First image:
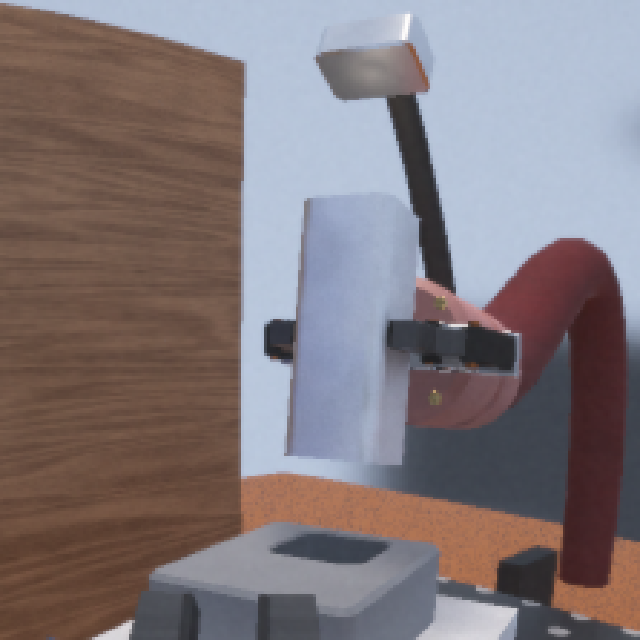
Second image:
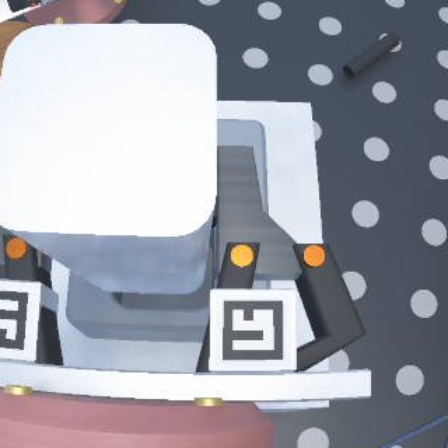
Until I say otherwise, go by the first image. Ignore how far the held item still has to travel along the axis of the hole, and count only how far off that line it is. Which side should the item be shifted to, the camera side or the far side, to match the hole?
The camera side, 0.9 mm.

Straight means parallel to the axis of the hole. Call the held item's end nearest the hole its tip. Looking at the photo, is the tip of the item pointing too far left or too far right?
It's pointing too far left.

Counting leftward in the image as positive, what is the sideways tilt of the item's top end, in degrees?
-3°

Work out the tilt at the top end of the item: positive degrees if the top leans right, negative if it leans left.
+3°

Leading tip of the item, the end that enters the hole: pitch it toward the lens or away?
Away

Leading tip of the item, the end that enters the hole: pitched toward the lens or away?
Toward the lens

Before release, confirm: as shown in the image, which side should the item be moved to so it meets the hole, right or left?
Left
